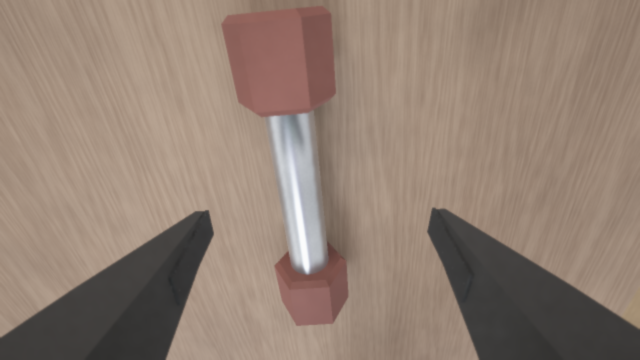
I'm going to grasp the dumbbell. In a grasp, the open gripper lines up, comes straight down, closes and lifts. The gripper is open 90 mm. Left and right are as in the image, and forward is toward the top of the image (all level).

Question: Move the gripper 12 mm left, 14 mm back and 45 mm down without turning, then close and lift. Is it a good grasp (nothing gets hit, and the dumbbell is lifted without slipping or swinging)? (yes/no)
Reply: yes

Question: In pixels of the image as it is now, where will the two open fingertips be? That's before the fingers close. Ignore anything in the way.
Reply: (219, 193) and (379, 191)

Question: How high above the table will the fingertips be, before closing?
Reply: 18 mm
